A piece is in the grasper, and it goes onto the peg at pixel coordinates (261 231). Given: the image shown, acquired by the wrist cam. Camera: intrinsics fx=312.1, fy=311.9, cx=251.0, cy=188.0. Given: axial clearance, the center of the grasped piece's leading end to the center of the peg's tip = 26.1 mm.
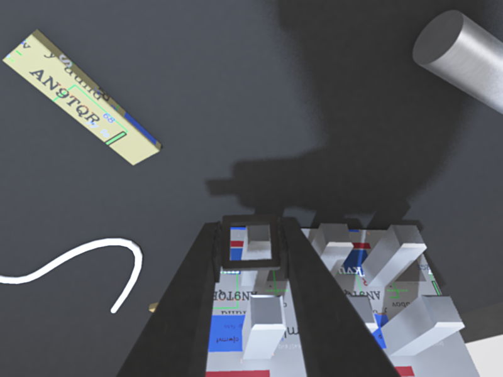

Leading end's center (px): [250, 243]
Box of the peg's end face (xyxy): [250, 222, 273, 241]
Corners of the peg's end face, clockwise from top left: [250, 222], [271, 222], [273, 241], [251, 241]
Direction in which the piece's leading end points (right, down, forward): [0.00, 0.51, 0.86]
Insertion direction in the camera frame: [-0.10, 0.67, 0.74]
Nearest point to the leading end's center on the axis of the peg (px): [267, 205]
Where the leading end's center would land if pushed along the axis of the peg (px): [245, 268]
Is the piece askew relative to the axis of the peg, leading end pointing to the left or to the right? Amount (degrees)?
Right, 4 degrees
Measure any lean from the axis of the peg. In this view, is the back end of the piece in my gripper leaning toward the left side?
Yes
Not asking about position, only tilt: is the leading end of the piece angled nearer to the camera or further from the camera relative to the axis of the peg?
Further
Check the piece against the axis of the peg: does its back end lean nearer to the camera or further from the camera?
Nearer
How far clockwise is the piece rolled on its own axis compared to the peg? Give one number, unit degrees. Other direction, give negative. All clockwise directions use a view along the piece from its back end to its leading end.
0
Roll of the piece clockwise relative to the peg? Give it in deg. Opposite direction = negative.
0
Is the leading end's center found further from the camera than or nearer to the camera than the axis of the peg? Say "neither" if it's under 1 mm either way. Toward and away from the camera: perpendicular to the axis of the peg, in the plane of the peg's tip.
Nearer
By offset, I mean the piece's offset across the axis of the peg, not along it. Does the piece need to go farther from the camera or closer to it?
Farther from the camera, by 27 mm.
